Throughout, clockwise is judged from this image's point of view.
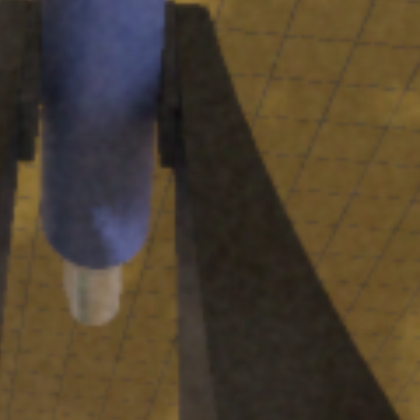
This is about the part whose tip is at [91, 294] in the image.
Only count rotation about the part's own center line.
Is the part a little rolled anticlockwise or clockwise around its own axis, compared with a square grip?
anticlockwise
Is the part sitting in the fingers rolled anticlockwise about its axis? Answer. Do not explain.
yes
